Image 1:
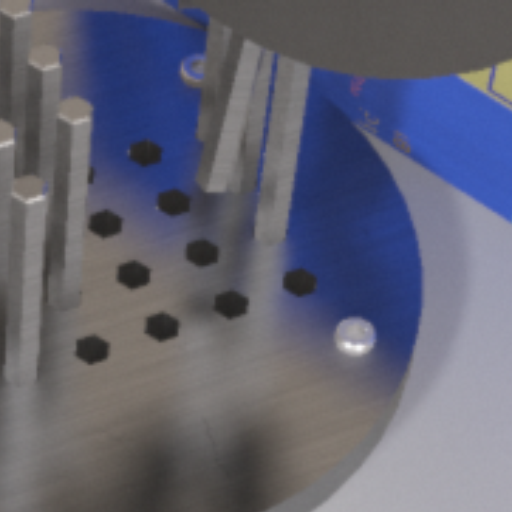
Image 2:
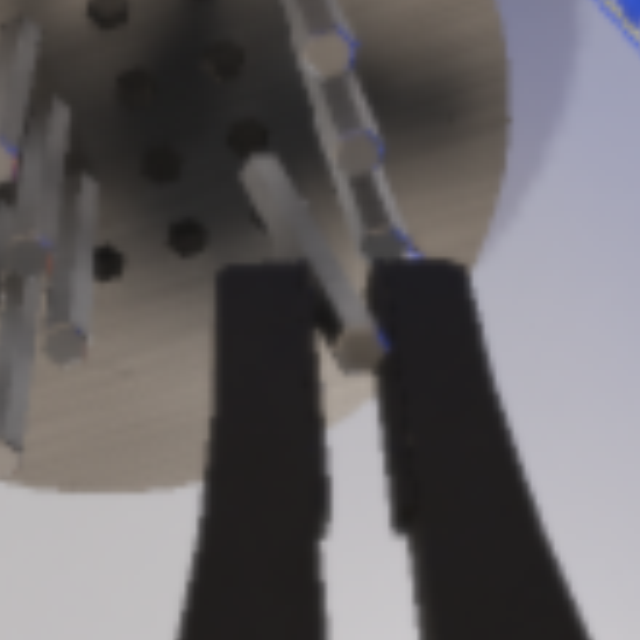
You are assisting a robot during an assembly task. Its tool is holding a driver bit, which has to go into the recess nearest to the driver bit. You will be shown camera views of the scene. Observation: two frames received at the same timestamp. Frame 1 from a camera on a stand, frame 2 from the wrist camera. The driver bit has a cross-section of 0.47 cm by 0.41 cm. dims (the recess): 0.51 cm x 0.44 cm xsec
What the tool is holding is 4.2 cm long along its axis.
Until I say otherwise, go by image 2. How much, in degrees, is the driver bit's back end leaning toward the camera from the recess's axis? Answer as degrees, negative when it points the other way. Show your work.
Leading end at [262, 173]
30 mm back along its center line: [326, 288]
If it were straight, that would be at [289, 304]
The difference has a component of 6.7 px toward the camera
At about 10.65 px/mm, that's 6.7 / 10.65 = 0.6 mm
Its back end leans asin(0.6 / 30) = 1° that way, so its leading end points away from the camera
Final answer: 1

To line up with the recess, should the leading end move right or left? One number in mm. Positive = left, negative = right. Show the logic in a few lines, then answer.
Leading end at [262, 173], recess at [247, 138]
Gap along the axis ≈ 13.1 mm
Pushed straight in, it lands at [253, 129]
Its miss has a component of 6.9 px right
Scale that way ≈ 9.12 px/mm
Offset = 6.9 / 9.12 = 0.8 mm
Final answer: 0.8

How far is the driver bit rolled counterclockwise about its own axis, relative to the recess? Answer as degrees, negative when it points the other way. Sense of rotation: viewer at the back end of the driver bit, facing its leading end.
-17

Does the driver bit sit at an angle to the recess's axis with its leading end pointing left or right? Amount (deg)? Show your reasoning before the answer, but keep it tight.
Leading end at [262, 173]
30 mm back along its center line: [326, 288]
If it were straight, that would be at [289, 304]
The difference has a component of 38.7 px right
At about 11.88 px/mm, that's 38.7 / 11.88 = 3.3 mm
Its back end leans asin(3.3 / 30) = 6° that way, so its leading end points left
Final answer: 6° left
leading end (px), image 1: [212, 182]
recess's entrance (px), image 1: [202, 253]
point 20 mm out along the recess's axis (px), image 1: [213, 153]
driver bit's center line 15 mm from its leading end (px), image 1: [233, 100]
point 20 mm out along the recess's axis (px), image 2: [261, 209]
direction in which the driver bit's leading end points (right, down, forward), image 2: [-0.11, -0.41, 0.91]
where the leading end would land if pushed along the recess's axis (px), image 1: [205, 246]
